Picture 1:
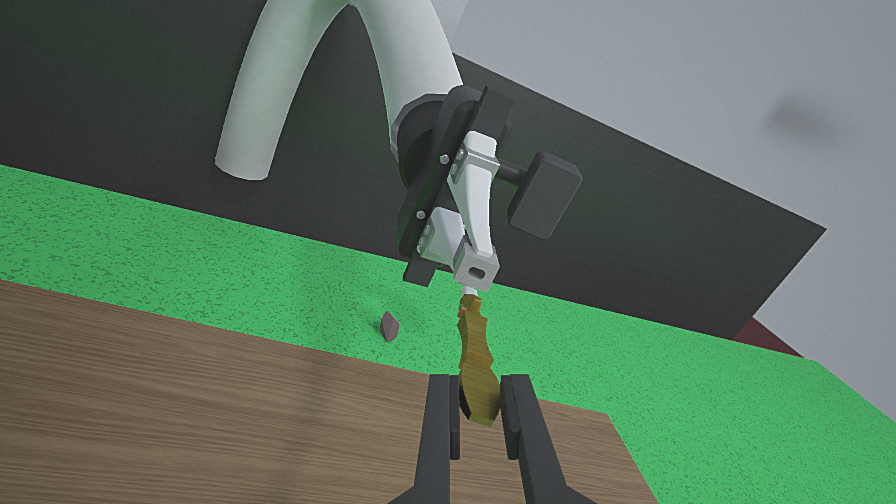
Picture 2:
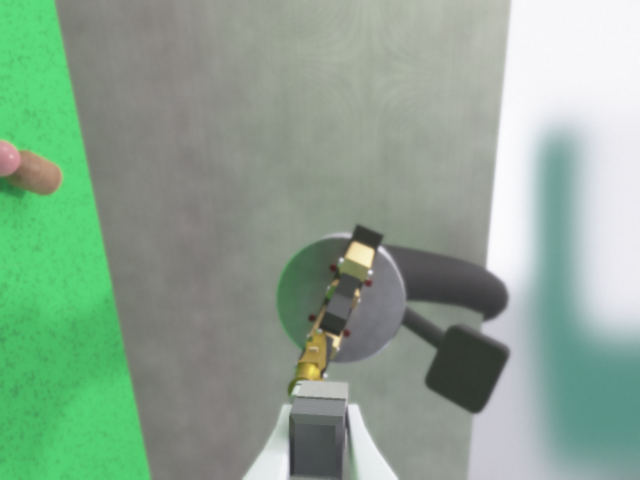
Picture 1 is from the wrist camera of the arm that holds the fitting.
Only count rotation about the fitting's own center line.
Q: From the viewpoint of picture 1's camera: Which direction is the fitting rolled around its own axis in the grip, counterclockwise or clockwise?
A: Clockwise

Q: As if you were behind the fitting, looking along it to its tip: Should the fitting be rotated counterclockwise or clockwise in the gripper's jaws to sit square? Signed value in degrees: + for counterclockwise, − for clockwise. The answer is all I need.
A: 22

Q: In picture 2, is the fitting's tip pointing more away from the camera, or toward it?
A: Toward

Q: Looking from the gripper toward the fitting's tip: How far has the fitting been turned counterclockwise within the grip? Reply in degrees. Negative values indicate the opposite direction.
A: -22

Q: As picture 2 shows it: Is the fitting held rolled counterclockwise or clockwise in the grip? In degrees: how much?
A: Counterclockwise, 22°
